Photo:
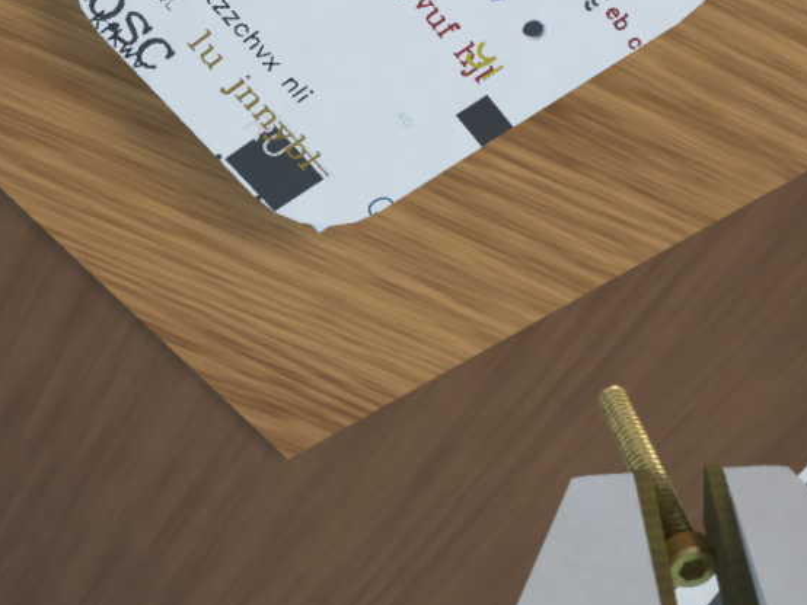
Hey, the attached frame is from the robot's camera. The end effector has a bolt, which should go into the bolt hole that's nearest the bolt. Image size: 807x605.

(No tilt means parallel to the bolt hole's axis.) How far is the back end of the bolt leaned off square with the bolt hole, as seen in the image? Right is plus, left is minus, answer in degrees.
10°
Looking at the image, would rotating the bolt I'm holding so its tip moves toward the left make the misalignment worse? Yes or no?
Yes
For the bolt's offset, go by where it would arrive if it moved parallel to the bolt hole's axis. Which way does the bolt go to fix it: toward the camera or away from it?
Toward the camera, 1.6 mm.
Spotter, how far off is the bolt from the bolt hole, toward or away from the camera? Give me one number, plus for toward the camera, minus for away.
-1.6 mm
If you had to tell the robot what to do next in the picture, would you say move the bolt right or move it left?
I'd say move it left.
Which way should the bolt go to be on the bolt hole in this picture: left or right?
left
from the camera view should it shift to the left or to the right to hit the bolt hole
to the left
